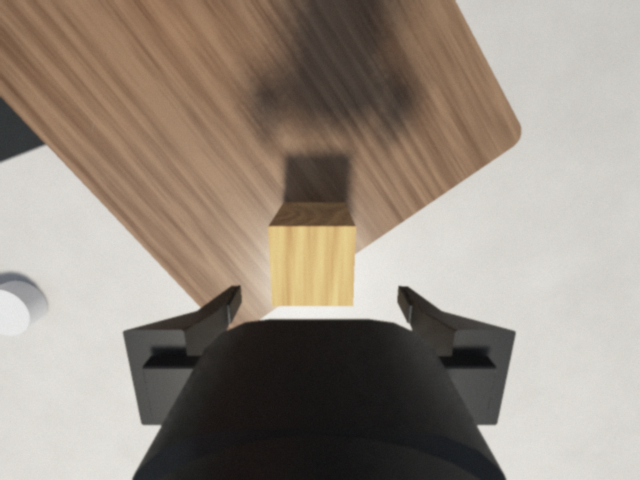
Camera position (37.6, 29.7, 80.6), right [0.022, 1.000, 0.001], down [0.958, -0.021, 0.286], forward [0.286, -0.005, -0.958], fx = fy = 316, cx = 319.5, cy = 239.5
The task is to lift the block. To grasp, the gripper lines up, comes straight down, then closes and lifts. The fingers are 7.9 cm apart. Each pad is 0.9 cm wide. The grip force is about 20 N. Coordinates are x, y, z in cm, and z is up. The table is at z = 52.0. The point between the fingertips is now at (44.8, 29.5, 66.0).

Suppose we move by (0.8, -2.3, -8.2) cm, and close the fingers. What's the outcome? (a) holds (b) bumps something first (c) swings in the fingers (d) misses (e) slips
b

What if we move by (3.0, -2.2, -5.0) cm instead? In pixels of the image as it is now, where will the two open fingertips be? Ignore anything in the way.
(230, 300) and (345, 300)

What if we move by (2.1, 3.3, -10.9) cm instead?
(312, 258) and (404, 258)
